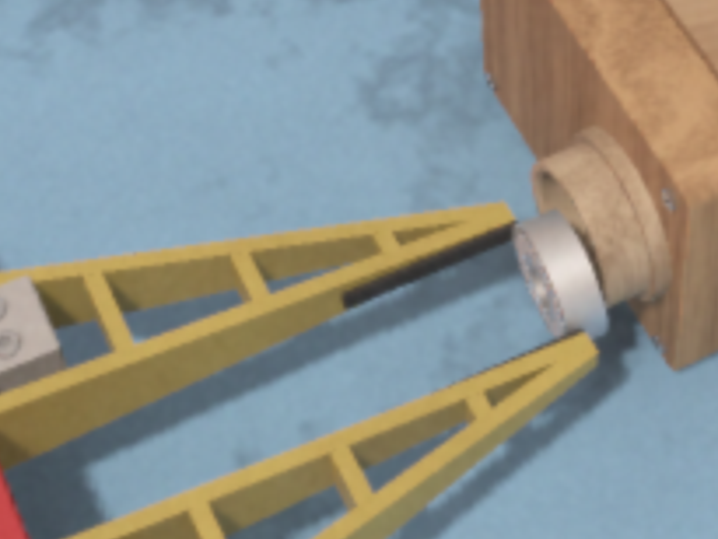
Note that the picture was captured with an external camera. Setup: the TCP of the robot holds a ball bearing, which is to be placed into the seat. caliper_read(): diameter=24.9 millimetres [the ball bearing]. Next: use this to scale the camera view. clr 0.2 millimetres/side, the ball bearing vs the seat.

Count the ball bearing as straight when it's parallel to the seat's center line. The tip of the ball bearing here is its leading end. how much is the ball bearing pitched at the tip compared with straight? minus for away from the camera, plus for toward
+4°
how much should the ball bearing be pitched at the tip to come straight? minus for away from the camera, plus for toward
-4°
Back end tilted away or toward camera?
away
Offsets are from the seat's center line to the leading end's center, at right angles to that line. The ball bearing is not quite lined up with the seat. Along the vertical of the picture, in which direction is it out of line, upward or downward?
Downward
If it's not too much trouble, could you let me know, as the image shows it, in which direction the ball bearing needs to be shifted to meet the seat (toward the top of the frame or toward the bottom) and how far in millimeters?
Toward the top of the frame, 6.7 mm
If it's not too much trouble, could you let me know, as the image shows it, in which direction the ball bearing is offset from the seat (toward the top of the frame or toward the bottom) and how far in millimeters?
Toward the bottom of the frame, 6.7 mm
